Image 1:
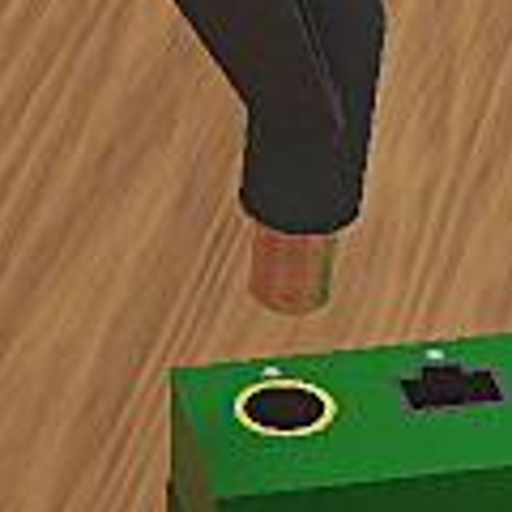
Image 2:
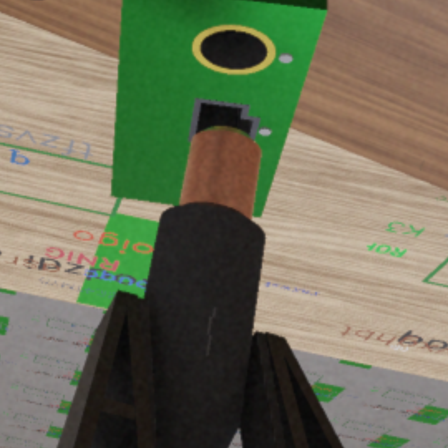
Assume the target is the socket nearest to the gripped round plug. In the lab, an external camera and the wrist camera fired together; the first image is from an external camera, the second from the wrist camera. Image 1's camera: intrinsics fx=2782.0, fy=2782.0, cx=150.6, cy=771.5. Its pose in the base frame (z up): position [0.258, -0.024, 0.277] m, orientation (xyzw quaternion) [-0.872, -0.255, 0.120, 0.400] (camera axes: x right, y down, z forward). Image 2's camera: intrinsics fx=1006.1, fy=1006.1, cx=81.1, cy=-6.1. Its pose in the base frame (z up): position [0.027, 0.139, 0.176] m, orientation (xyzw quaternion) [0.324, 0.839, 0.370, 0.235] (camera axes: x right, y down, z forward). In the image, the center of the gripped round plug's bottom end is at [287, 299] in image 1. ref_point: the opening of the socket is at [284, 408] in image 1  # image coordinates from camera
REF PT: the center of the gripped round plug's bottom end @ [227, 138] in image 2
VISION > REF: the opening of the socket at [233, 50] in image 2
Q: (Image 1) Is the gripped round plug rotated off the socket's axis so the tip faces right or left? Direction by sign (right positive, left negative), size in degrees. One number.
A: -4
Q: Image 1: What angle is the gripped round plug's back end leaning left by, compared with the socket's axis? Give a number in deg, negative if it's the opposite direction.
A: -4
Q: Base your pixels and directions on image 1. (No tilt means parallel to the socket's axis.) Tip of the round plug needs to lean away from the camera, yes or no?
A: No
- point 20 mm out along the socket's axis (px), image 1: [288, 268]
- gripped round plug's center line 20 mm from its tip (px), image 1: [305, 157]
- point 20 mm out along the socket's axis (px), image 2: [225, 164]
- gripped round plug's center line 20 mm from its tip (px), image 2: [205, 270]
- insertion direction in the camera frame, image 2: [0.15, -0.77, 0.62]
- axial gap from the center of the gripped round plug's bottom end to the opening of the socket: 1.6 cm
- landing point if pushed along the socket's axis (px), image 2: [234, 50]
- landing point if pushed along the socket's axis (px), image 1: [284, 407]
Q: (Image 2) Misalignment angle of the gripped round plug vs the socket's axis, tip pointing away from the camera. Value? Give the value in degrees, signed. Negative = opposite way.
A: -3
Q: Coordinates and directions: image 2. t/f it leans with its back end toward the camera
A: false
